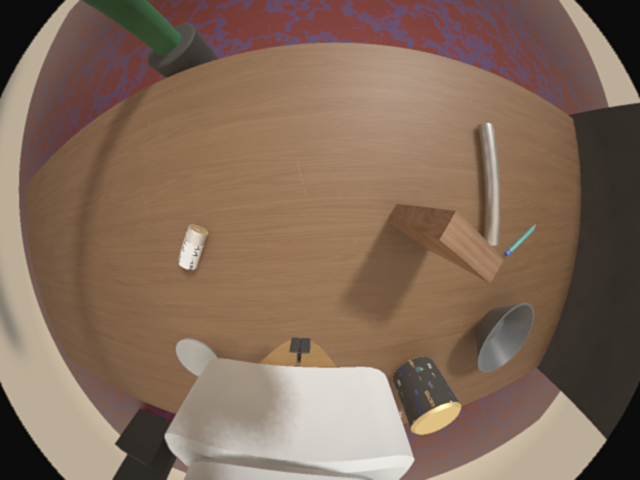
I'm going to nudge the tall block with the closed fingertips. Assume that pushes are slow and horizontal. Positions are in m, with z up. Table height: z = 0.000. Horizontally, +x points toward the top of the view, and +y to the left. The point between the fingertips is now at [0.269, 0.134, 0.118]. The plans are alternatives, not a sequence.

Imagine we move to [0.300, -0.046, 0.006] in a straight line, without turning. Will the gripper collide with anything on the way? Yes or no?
Yes

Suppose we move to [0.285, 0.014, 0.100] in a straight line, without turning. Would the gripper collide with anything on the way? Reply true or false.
false

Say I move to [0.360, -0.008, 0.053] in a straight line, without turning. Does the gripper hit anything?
Yes

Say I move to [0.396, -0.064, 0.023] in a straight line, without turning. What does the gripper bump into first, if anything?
The tall block
